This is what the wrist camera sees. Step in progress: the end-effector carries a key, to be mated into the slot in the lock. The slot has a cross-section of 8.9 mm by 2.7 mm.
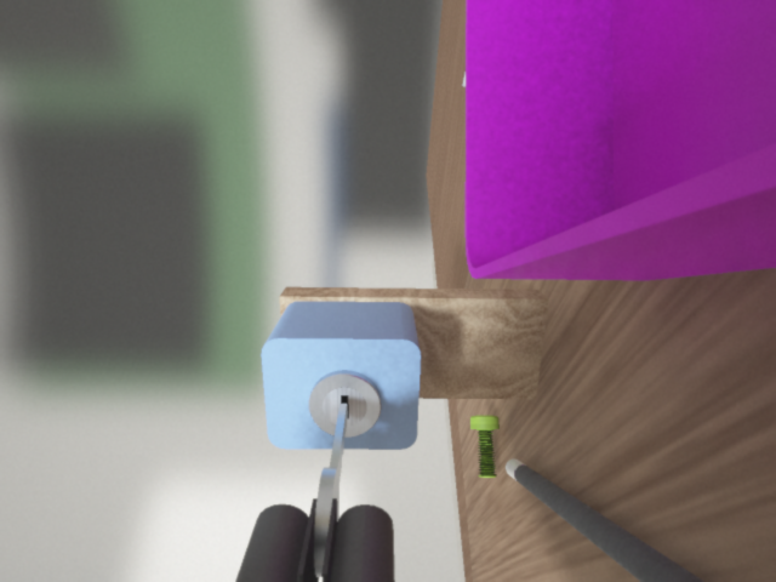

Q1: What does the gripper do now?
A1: It's lined up and straight, so push it straight in.
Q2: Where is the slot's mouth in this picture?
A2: [344, 407]
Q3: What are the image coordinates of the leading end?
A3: [344, 410]
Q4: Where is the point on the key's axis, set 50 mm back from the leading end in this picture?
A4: [325, 539]
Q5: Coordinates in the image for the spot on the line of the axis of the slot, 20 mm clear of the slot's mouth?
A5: [338, 446]
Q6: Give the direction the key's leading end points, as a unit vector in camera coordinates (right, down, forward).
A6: [-0.01, -0.31, 0.95]
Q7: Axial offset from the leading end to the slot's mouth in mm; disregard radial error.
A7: 1.8 mm
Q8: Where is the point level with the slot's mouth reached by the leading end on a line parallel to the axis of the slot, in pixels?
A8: [344, 407]
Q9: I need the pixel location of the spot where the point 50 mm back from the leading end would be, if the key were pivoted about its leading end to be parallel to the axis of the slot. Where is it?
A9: [324, 539]
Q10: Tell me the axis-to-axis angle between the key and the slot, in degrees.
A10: 0.1°
